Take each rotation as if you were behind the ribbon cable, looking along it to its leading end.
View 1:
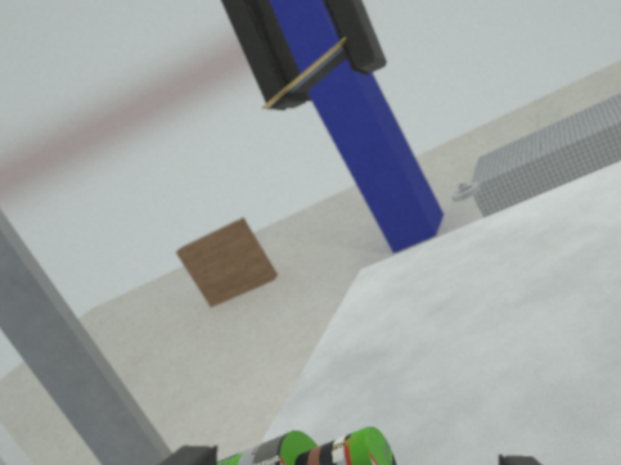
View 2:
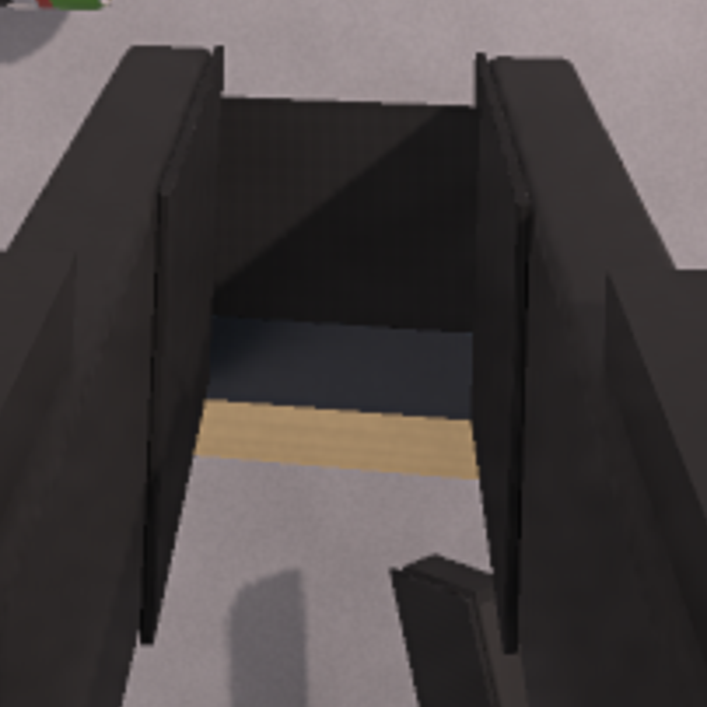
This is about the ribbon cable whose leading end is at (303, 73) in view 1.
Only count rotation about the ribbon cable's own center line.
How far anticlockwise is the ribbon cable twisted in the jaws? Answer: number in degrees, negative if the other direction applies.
-15

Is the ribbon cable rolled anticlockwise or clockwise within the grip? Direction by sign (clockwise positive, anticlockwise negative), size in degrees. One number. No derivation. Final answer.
15

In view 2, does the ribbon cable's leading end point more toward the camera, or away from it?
Away
